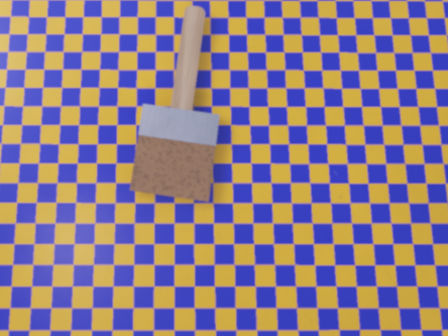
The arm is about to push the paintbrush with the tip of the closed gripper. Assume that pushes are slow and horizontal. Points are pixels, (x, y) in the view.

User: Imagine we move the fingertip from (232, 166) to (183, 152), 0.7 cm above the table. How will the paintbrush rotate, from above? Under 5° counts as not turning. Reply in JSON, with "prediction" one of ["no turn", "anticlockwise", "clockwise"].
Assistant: {"prediction": "clockwise"}
